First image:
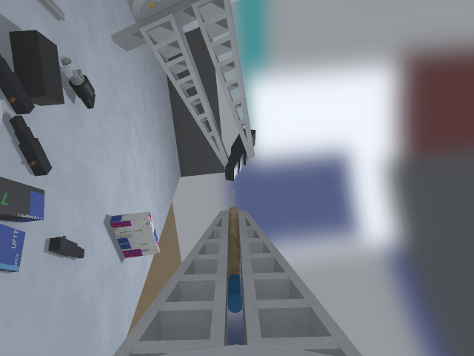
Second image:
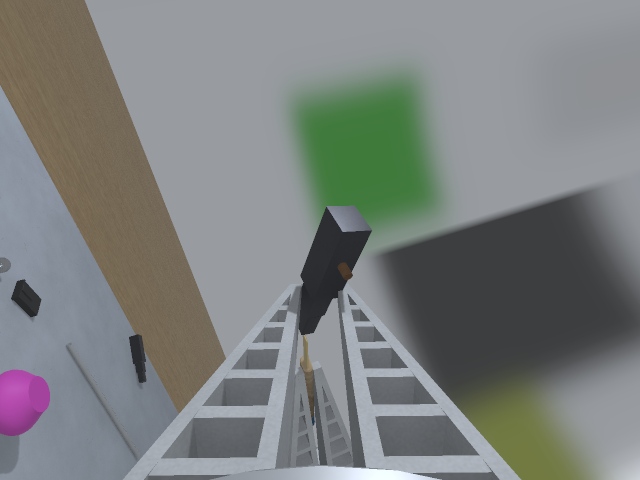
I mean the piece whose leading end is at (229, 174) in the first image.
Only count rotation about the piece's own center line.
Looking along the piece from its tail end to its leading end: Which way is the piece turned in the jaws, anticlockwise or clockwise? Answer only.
anticlockwise
